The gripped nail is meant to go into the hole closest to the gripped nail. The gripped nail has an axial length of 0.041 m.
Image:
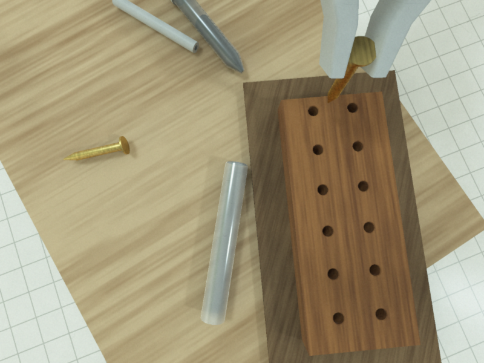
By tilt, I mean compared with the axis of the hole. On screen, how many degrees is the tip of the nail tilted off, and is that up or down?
3°, down
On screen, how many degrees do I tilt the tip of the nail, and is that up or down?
3°, up
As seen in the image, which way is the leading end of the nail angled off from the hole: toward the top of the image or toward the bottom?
bottom
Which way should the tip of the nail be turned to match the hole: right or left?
Left
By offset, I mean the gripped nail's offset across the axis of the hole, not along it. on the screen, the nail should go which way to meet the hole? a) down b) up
b
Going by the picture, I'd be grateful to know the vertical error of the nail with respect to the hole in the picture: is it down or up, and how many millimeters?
Down, 1.5 mm
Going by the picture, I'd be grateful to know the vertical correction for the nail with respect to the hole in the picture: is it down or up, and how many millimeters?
Up, 1.5 mm
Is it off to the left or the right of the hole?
right
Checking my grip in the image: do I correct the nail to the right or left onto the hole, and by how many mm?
Left, 3.5 mm
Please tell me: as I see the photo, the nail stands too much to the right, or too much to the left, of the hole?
Too much to the right
